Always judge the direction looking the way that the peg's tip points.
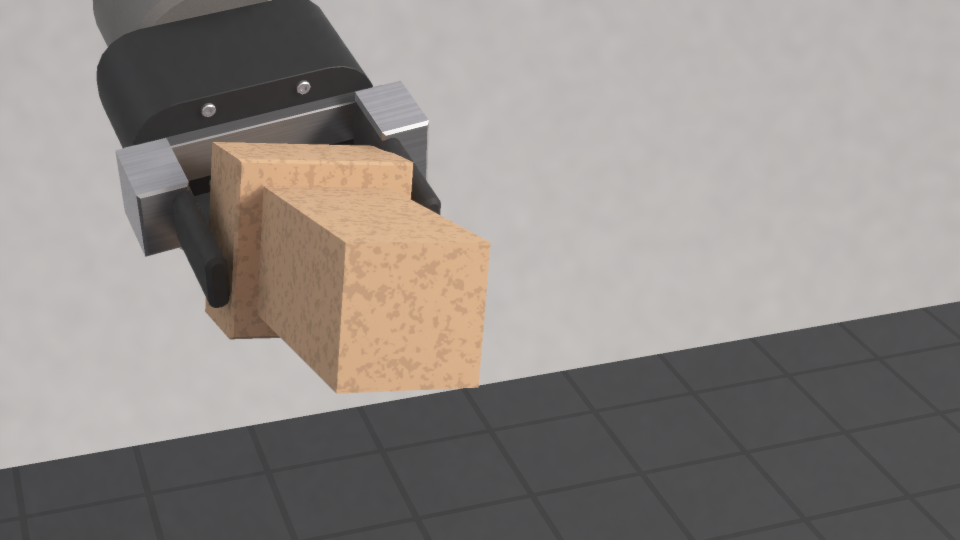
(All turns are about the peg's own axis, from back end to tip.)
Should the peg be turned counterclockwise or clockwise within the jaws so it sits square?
Clockwise
